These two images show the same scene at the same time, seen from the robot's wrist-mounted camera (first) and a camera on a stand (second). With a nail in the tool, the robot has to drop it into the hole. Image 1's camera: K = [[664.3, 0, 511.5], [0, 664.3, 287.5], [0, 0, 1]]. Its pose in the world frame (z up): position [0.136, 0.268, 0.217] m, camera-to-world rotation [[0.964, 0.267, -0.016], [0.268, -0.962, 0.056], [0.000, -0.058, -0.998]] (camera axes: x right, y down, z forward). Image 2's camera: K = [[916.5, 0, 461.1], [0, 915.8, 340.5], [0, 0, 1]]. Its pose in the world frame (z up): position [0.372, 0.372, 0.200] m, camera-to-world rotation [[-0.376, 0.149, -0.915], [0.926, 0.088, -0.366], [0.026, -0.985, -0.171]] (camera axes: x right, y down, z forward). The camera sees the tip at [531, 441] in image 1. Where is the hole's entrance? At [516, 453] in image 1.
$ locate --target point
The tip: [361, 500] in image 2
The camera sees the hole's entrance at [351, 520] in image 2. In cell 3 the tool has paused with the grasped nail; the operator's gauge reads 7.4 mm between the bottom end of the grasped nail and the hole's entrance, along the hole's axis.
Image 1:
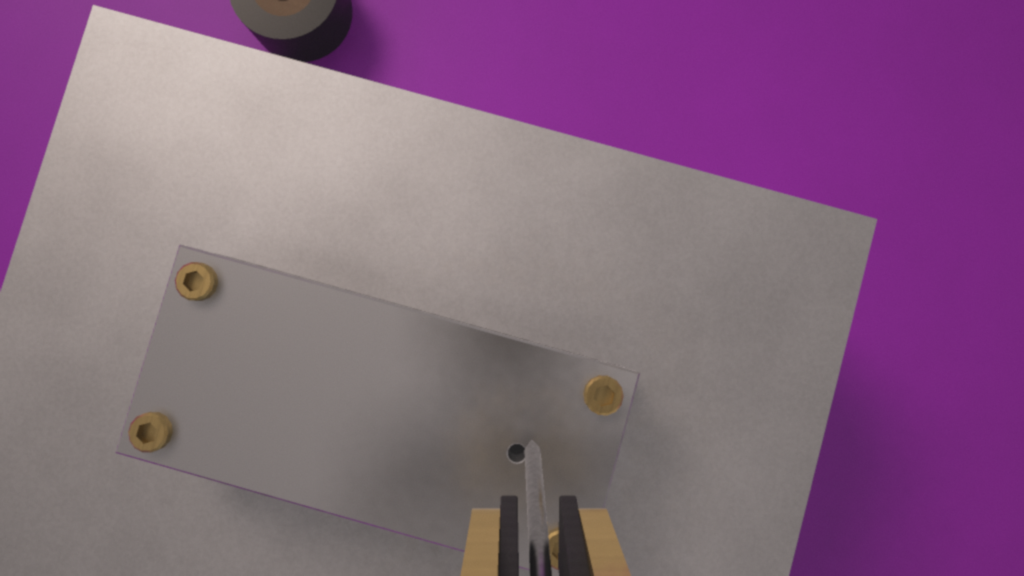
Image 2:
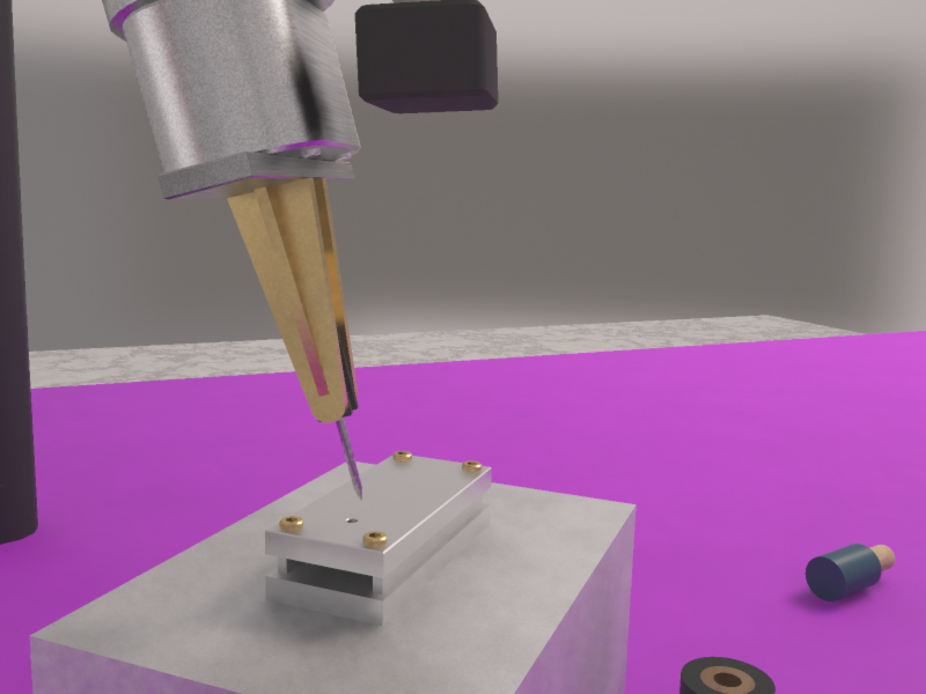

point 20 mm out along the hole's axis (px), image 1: [517, 479]
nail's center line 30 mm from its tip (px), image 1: [539, 549]
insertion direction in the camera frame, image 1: [0.00, 0.06, 1.00]
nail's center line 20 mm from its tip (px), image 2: [344, 435]
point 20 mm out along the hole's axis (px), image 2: [352, 455]
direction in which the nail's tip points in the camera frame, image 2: [0.24, 0.96, 0.14]
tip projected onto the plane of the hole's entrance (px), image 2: [361, 524]
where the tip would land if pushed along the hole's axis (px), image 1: [530, 433]

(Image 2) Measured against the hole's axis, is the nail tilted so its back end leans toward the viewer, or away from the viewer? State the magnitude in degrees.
away, 3°

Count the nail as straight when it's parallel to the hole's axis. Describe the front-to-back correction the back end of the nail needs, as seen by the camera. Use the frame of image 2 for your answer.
Leaning toward the camera

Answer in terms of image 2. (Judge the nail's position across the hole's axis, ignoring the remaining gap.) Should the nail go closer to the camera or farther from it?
Farther

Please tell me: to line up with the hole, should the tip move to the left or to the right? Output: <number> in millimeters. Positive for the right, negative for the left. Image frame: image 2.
-2.8

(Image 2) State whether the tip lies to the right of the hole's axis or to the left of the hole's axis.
right

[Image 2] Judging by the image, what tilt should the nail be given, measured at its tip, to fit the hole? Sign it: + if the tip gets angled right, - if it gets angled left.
-15°

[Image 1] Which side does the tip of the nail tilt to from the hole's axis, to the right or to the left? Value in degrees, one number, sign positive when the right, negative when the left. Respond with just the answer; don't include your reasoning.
0
